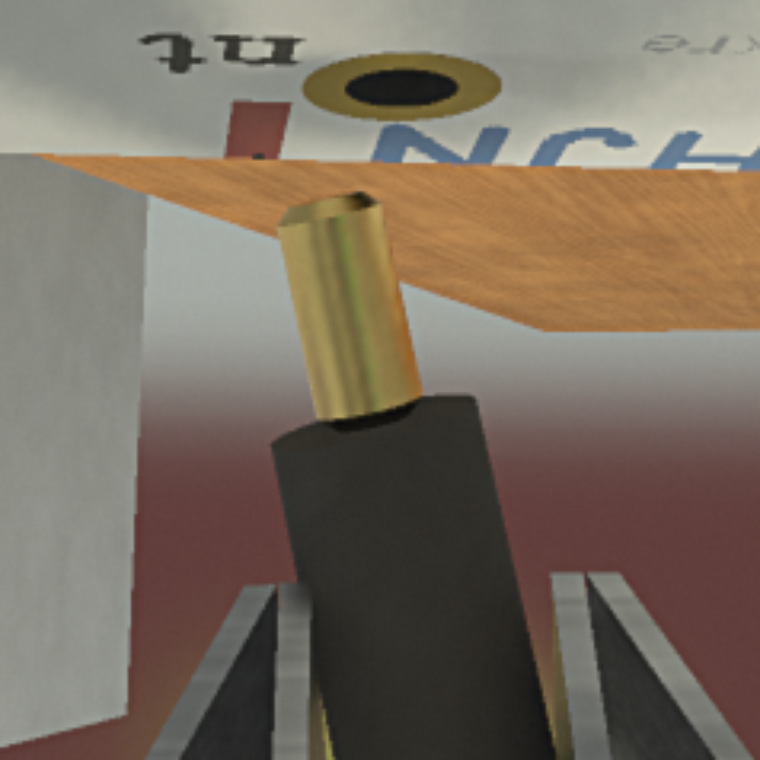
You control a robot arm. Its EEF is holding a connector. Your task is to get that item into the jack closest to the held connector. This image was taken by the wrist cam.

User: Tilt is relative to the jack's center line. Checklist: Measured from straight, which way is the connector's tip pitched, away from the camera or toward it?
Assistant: The tip is pitched 19° toward the camera.

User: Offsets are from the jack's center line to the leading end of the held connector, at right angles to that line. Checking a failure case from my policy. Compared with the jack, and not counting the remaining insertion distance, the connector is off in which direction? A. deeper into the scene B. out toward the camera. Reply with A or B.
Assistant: B

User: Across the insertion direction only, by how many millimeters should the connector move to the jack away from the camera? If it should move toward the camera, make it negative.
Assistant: +1.7 mm

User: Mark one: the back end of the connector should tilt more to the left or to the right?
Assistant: left

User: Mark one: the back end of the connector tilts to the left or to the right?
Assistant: right

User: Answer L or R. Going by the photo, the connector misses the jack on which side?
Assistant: L
